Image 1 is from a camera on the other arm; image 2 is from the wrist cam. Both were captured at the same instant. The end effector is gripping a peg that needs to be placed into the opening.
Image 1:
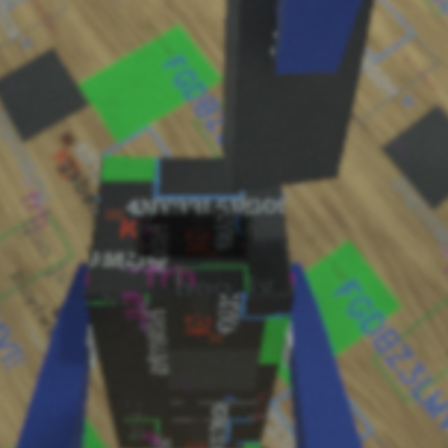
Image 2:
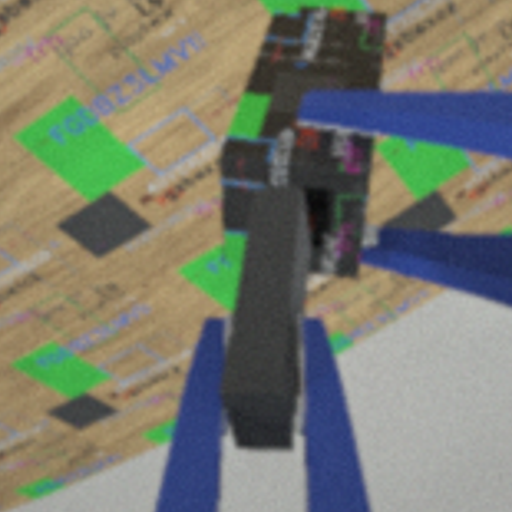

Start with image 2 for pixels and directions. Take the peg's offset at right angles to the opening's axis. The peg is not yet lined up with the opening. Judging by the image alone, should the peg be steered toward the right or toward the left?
Toward the right

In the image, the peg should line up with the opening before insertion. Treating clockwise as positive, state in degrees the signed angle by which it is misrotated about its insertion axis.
-8°

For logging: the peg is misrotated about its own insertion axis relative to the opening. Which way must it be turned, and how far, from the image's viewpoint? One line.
clockwise 8 degrees

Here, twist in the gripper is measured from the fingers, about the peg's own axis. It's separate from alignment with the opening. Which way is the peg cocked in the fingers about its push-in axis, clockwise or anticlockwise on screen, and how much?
anticlockwise, 8°

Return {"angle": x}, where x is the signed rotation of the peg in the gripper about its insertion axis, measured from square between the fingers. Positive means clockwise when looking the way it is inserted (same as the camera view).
{"angle": -8}

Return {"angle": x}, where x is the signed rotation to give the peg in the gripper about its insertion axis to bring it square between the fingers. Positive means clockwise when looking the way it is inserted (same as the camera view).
{"angle": 8}

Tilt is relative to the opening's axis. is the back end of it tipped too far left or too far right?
right

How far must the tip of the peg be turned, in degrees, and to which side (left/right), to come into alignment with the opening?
5 degrees, right

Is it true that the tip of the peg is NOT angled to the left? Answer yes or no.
no

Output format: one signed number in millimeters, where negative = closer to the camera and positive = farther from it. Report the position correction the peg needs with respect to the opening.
13

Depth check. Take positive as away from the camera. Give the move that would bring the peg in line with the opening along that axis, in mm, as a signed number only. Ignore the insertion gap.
+13

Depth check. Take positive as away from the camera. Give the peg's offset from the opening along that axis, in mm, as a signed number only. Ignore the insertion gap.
-13
